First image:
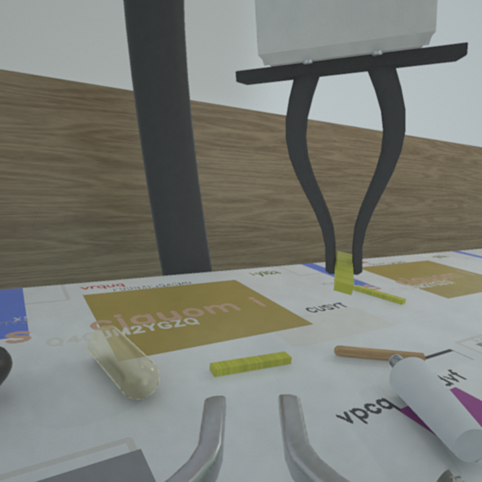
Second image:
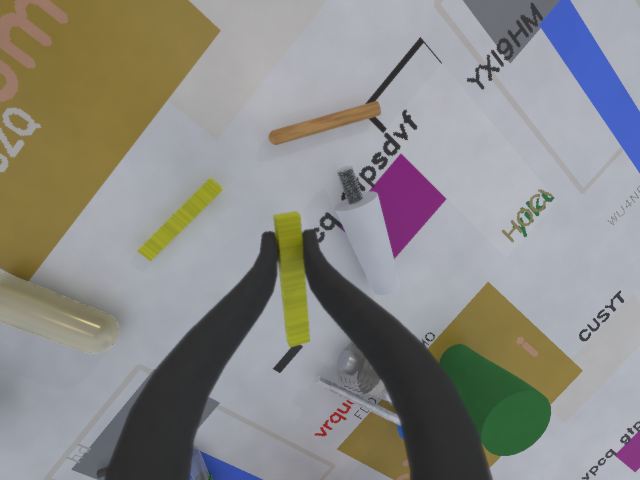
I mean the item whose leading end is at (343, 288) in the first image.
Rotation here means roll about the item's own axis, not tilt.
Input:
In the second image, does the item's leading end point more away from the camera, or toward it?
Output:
Away
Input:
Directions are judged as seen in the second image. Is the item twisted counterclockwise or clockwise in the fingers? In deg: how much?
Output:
15 degrees counterclockwise
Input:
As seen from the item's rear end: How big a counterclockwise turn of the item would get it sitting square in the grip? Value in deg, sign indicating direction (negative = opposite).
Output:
-15
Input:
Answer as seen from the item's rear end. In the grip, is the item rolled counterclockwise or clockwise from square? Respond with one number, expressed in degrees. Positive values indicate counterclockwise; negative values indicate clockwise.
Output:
15
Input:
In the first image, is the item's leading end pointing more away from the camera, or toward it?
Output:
Toward
